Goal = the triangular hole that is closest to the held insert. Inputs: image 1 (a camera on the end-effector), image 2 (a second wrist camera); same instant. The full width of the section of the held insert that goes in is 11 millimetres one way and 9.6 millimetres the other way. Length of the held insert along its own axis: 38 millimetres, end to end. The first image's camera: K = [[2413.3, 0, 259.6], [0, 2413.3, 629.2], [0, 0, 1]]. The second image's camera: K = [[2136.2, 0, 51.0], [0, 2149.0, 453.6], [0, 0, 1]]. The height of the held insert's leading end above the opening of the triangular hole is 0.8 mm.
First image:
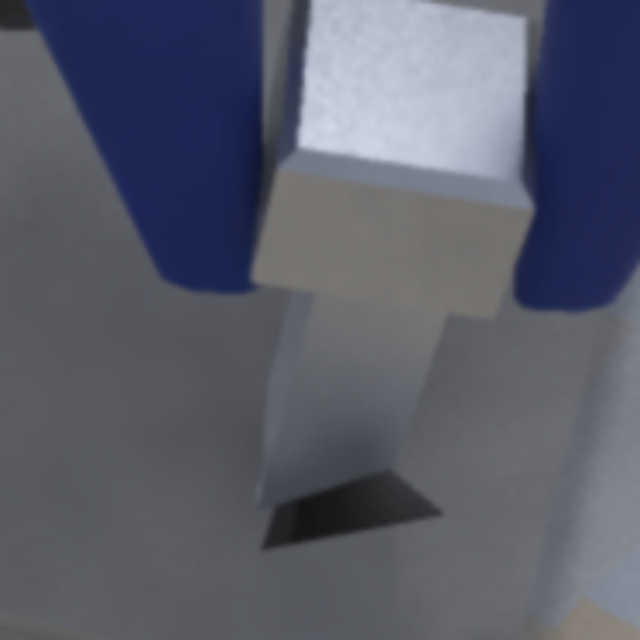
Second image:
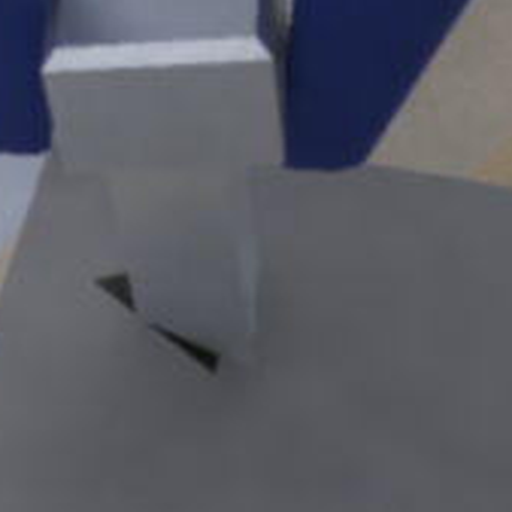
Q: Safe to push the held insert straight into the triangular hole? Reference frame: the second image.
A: Not yet. Swing the held insert's upper end 5.5° to the right, pivoting on its tip. Turn it 10.9° clockwise, as seen from its upper end. Move the held insert 0.24 cm to the left and 0.22 cm further from the camera. Then push it straight in.
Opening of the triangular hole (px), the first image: (338,487)
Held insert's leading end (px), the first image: (306,454)
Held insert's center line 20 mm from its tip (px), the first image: (357,278)
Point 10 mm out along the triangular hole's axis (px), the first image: (350,404)
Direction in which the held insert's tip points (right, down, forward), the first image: [-0.15, 0.50, 0.85]
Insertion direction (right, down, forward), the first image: [-0.05, 0.52, 0.86]
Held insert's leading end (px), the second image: (215,314)
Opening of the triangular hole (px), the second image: (185,297)
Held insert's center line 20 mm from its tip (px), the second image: (189,151)
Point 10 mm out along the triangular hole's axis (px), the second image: (184,220)
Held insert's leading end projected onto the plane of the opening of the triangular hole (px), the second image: (215,319)
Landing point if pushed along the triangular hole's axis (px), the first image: (305,460)
